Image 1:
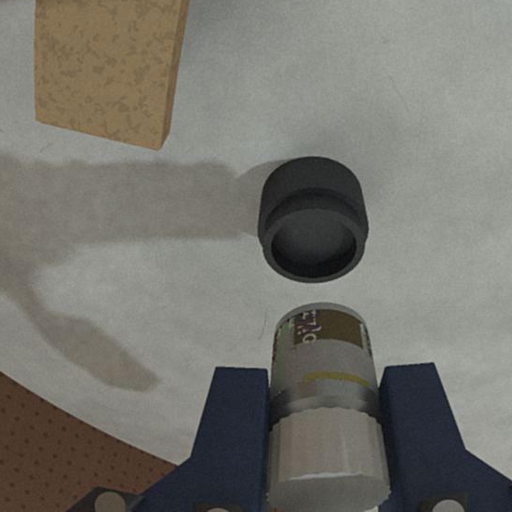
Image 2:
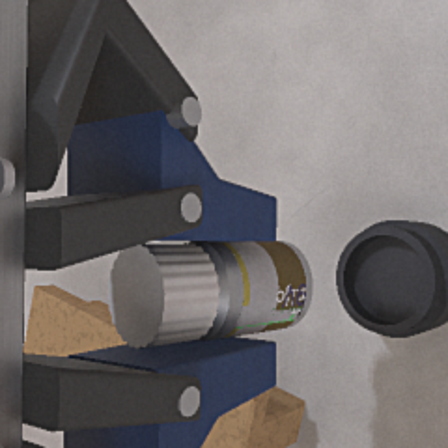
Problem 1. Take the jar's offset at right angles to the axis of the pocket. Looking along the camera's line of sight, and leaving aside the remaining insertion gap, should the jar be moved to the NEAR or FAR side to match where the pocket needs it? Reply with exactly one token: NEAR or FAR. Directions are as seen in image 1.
FAR
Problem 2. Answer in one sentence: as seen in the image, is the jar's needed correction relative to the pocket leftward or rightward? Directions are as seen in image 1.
Its needed correction is leftward.
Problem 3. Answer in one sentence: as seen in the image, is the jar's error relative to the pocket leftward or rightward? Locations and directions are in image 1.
Its error is rightward.
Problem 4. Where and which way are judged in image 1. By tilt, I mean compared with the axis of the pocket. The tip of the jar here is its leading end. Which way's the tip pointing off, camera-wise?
Away from the camera.
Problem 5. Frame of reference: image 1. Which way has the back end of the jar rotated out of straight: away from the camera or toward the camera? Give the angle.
Toward the camera, 10.1°
